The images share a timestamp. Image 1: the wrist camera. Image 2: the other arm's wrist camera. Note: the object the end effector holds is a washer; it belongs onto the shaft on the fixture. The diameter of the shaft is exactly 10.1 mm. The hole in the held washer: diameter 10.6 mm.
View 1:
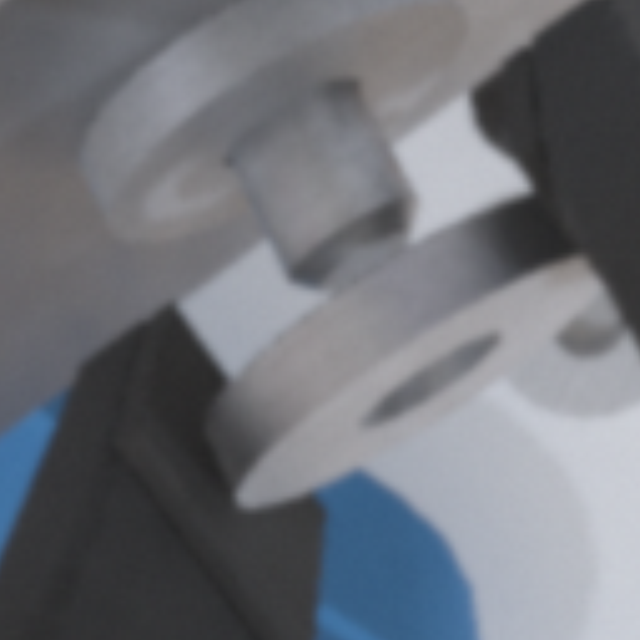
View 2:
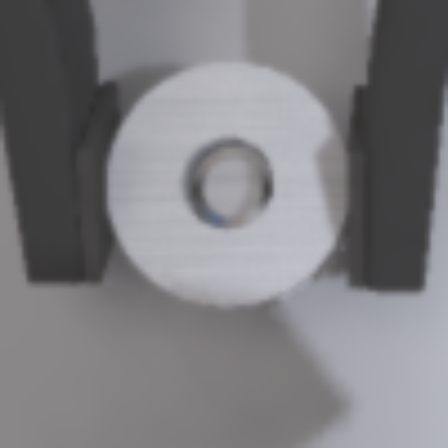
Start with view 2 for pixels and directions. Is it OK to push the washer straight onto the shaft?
Yes. It's lined up and straight, so push it straight on.
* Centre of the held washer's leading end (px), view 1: [395, 311]
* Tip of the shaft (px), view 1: [365, 262]
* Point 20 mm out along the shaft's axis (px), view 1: [523, 565]
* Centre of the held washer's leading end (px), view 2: [231, 186]
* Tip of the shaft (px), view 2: [233, 188]
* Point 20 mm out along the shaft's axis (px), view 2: [214, 175]
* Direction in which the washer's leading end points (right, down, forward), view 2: [0.05, 0.15, 0.99]
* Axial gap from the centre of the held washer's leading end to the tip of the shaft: 0.36 cm
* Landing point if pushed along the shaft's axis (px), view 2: [235, 188]
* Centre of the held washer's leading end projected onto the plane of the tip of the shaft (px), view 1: [368, 260]
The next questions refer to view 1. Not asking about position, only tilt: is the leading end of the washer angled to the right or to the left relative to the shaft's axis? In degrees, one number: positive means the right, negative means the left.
0
